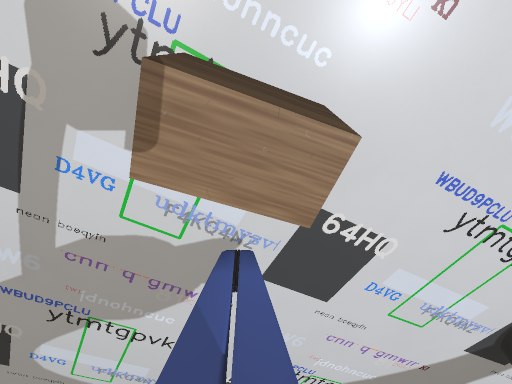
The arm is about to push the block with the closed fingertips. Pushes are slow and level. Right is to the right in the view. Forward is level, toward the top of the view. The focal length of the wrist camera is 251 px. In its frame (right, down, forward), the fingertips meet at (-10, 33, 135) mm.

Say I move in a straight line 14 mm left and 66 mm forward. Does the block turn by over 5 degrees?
Yes

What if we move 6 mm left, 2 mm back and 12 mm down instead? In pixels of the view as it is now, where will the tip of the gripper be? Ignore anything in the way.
(228, 240)
